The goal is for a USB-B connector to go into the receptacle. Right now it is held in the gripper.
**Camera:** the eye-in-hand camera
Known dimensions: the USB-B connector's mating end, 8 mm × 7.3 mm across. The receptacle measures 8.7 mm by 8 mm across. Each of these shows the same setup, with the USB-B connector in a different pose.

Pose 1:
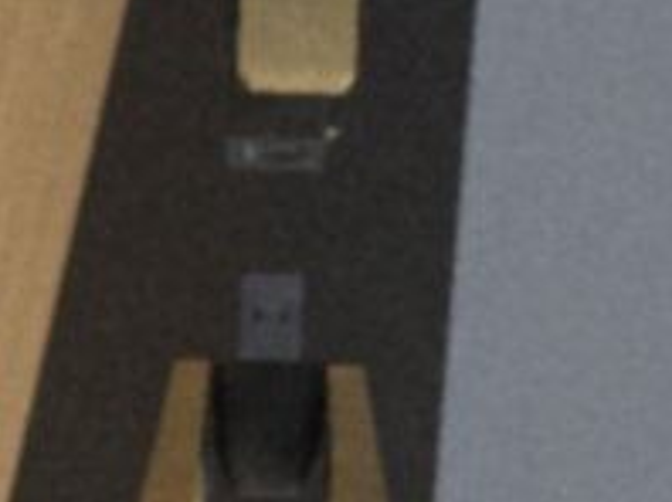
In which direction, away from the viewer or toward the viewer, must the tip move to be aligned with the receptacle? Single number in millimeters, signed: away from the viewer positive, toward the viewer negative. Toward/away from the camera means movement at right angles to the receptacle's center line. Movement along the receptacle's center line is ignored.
0

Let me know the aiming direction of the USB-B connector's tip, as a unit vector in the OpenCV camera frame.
[0.03, -0.99, 0.13]

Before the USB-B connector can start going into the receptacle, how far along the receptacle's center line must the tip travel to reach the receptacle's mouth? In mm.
18 mm

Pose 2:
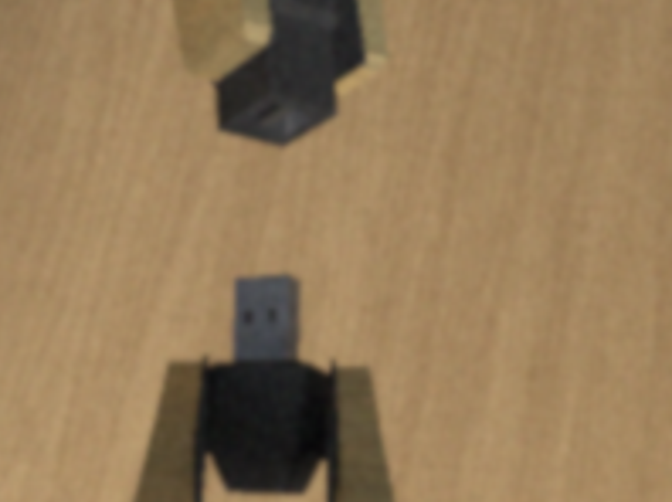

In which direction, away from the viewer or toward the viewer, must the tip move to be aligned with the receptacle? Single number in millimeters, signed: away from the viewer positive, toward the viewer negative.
4

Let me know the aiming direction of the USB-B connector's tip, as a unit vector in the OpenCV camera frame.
[0.03, -0.99, 0.13]

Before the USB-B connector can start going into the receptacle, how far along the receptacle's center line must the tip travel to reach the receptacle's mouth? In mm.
25 mm

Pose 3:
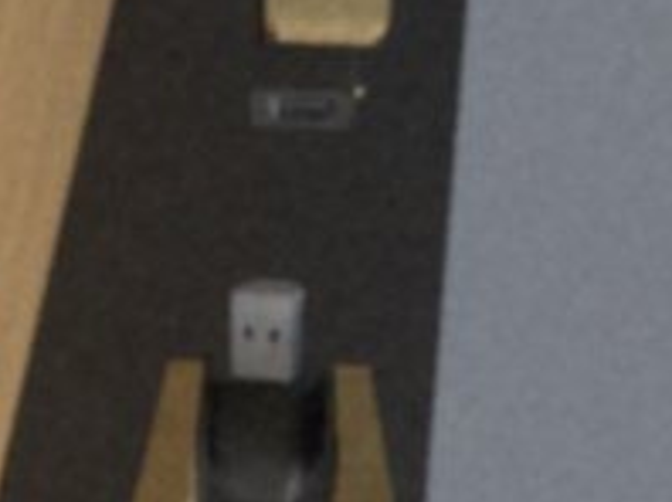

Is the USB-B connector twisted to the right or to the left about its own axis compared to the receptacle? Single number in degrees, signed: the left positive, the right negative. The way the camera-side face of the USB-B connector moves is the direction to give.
18

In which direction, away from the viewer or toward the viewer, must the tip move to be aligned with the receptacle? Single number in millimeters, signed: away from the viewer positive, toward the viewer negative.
-1

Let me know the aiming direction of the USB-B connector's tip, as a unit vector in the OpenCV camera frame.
[0.02, -0.96, -0.29]

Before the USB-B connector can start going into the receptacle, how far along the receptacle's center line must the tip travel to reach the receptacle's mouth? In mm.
24 mm

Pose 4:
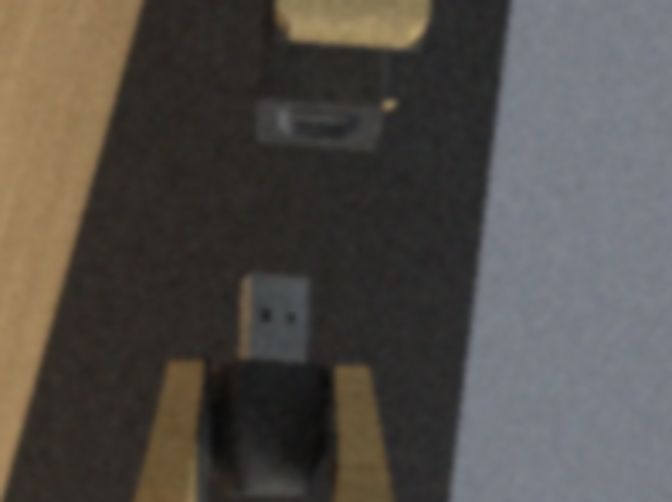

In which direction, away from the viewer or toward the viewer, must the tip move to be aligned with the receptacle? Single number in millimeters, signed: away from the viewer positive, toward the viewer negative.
-34

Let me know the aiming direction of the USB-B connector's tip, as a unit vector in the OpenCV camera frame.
[0.03, -0.99, 0.13]

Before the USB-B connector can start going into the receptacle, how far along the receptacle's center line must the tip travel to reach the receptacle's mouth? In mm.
10 mm

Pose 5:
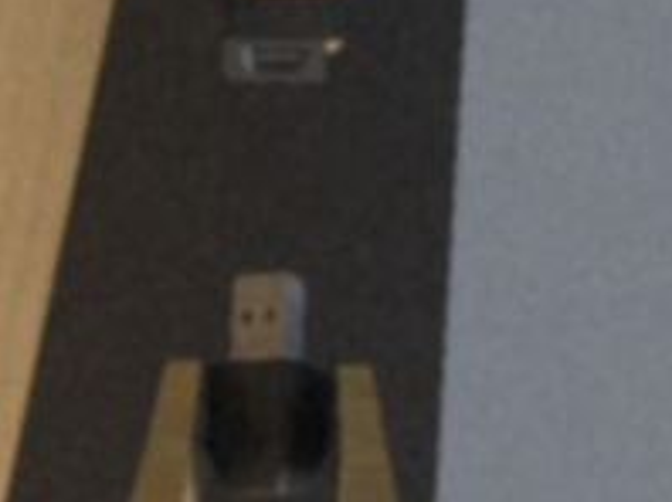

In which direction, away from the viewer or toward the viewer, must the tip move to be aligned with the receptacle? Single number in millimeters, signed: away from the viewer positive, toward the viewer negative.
-9

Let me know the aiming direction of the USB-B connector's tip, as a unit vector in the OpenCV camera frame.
[0.04, -0.99, 0.13]

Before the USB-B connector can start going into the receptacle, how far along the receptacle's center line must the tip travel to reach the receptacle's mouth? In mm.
28 mm

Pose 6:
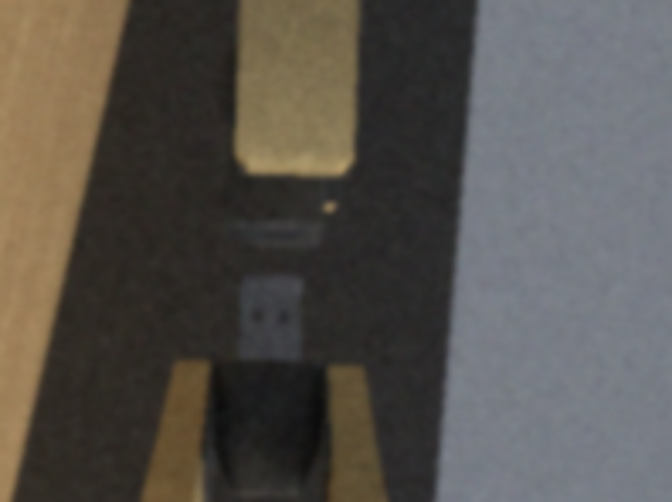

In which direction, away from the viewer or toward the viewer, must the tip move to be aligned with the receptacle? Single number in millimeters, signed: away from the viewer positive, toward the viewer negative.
0

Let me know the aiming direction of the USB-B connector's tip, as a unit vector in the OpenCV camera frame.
[0.03, -0.99, 0.13]

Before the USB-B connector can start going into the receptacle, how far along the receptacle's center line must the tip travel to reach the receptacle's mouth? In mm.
7 mm

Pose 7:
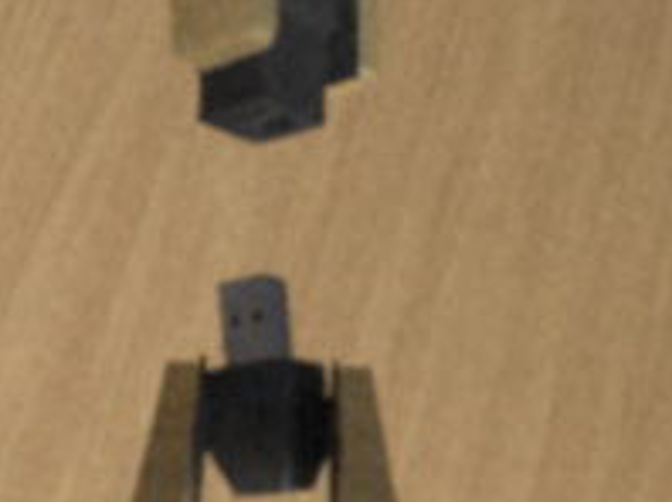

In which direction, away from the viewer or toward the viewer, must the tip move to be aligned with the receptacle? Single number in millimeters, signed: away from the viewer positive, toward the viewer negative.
0

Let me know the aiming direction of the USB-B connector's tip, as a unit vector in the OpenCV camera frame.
[-0.09, -0.99, 0.12]

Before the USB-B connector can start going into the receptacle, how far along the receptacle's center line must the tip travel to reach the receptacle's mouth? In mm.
23 mm

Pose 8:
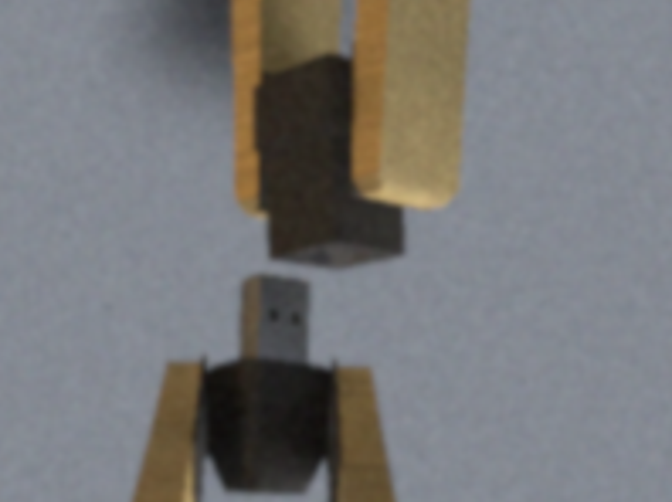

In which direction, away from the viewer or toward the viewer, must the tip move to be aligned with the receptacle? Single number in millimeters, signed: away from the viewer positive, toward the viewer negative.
-9

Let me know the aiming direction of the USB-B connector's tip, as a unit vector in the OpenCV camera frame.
[0.03, -0.99, 0.13]

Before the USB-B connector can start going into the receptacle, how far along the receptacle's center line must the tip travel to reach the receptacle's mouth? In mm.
1 mm
